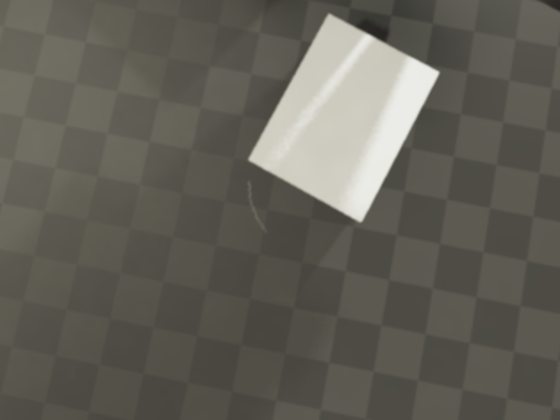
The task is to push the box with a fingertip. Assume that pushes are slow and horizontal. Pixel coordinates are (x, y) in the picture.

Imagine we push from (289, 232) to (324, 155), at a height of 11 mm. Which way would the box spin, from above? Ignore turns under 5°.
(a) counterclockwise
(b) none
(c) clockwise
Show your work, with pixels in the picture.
In the picture, it goes mostly up.
The center of mass is at (342, 116).
The push's line passes through the center of mass.
Pushing up, through the center of mass, slides it with almost no turn.
Answer: b
